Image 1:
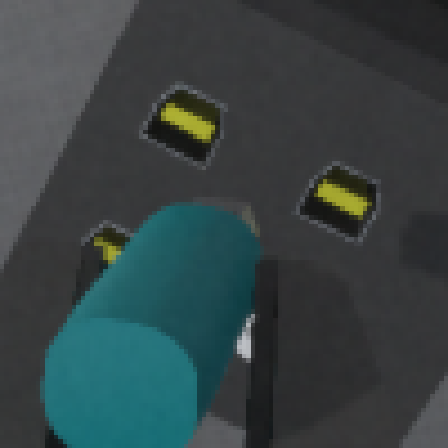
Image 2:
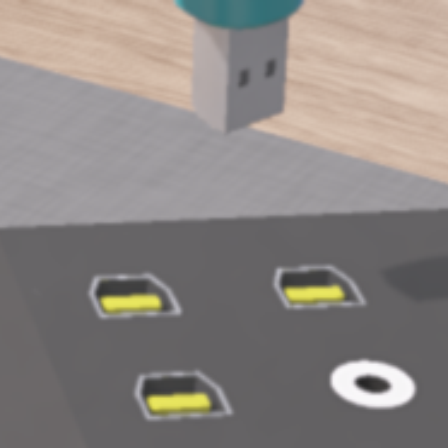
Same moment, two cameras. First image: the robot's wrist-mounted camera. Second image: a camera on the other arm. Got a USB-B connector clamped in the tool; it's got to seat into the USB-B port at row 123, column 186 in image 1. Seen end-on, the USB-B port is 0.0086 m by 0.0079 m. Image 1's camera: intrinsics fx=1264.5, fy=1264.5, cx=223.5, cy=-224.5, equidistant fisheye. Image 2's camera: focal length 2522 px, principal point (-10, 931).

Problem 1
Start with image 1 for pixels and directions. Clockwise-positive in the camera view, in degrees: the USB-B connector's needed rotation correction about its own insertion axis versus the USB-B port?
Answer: 22.9°

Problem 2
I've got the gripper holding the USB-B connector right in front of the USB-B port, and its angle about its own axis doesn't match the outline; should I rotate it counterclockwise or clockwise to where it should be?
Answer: Rotate it 22.9° clockwise.

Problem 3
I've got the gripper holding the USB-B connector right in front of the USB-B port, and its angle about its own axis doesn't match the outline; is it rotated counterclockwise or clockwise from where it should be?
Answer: It's rotated 22.9° counterclockwise from where it should be.

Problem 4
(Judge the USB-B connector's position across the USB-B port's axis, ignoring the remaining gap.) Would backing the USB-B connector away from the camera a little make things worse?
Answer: Yes

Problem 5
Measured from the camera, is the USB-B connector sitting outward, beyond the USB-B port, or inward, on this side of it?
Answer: Outward

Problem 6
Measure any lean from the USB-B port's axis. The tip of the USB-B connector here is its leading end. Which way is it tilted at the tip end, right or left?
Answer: right

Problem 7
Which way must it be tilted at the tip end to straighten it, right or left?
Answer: left

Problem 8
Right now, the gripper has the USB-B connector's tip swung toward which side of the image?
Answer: Right

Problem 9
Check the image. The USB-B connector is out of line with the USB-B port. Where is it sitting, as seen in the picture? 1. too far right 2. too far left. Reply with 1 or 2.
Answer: 1
